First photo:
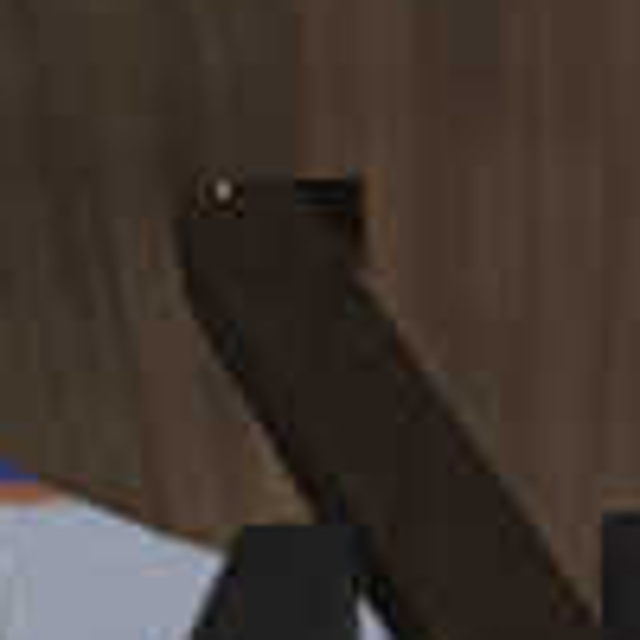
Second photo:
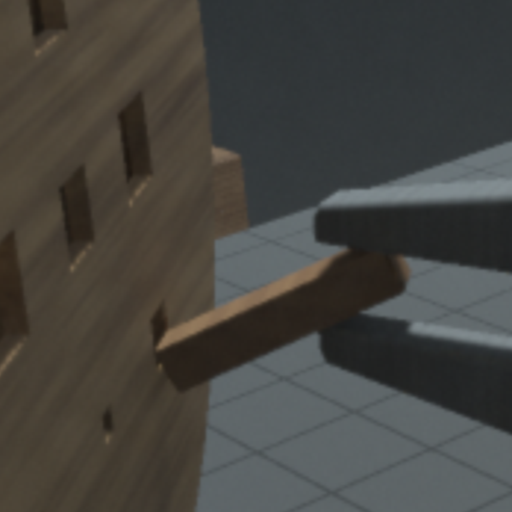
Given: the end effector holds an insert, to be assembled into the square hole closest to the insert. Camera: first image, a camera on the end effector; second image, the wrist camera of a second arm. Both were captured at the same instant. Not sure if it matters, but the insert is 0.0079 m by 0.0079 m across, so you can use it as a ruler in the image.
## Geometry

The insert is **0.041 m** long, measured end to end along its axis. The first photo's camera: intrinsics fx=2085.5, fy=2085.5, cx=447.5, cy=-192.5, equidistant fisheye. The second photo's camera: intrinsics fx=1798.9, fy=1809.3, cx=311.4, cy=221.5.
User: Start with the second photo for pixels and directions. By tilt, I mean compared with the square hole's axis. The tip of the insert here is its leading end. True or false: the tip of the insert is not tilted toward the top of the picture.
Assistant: True
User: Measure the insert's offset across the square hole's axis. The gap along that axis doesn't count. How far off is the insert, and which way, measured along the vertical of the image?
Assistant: 4.3 mm toward the bottom
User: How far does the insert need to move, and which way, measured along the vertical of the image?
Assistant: 4.3 mm toward the top
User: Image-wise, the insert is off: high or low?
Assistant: Low
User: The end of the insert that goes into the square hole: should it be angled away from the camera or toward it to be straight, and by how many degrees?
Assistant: Toward the camera, 10.2°
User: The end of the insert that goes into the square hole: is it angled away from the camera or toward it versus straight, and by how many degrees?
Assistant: Away from the camera, 10.2°
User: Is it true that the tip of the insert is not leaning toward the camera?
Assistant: Yes
